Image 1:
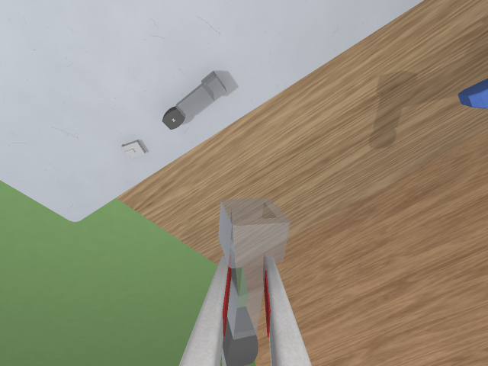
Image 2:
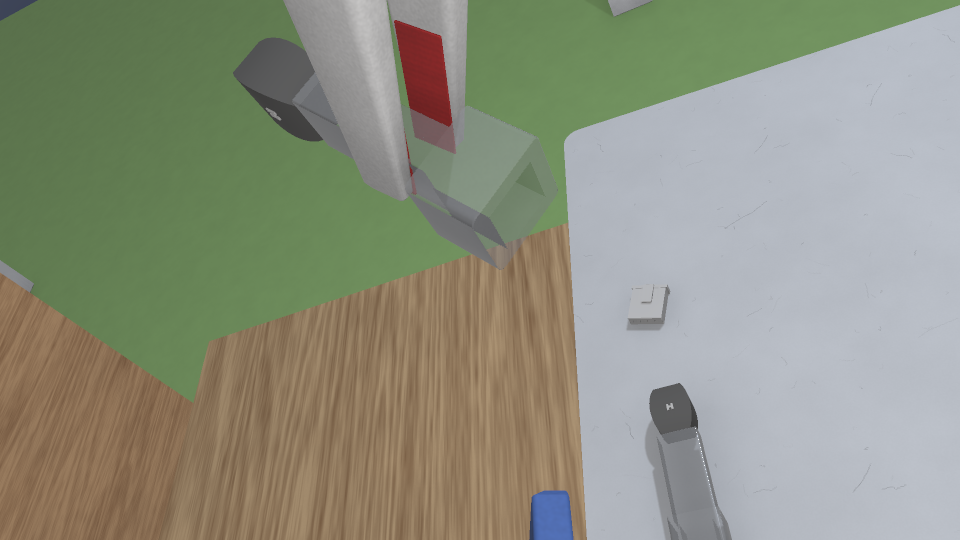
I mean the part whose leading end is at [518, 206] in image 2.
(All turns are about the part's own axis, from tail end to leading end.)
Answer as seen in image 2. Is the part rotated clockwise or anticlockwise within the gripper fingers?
Anticlockwise
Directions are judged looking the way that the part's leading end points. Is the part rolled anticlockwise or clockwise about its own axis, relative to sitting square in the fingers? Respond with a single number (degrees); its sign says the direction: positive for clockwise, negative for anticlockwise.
18
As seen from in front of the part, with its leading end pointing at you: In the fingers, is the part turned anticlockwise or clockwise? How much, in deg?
Anticlockwise, 18°
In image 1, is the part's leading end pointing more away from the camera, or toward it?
Toward
